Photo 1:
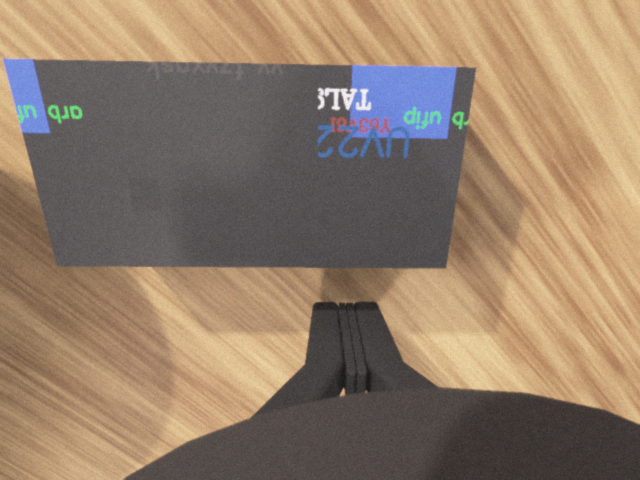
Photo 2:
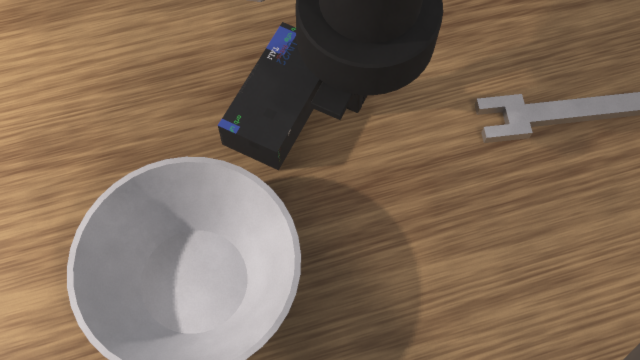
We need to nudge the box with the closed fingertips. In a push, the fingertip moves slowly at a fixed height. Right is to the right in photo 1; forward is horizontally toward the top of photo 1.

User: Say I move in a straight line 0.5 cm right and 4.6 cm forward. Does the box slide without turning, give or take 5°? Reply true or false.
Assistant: false

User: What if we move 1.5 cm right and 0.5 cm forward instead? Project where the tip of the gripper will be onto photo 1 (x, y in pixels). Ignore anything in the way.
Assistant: (394, 300)
